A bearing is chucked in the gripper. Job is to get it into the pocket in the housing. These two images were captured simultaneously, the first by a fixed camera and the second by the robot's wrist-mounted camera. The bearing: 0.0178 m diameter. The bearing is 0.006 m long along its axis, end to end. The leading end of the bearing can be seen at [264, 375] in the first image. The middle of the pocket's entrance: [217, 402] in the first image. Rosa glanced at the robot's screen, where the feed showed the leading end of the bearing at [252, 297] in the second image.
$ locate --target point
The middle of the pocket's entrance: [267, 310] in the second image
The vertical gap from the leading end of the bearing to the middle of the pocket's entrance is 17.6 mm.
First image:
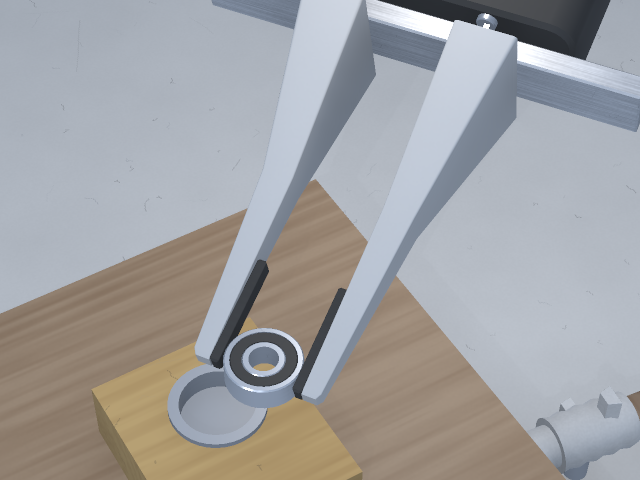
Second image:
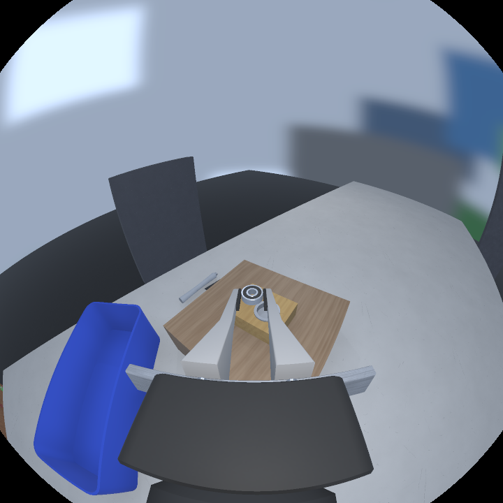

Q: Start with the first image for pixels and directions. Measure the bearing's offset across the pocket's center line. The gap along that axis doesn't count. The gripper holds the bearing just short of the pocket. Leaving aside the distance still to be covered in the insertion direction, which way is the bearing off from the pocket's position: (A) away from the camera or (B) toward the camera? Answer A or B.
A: B

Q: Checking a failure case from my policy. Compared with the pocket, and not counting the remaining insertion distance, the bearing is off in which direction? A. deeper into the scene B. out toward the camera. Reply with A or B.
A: B

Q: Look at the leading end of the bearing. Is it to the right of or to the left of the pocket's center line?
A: right

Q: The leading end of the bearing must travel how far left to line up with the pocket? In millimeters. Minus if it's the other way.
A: +11.0
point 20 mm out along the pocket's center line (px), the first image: [213, 349]
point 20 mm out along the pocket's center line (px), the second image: [267, 294]
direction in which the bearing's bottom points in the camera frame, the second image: [0.03, 0.83, 0.55]
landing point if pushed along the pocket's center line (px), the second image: [252, 310]
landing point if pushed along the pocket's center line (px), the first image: [266, 421]
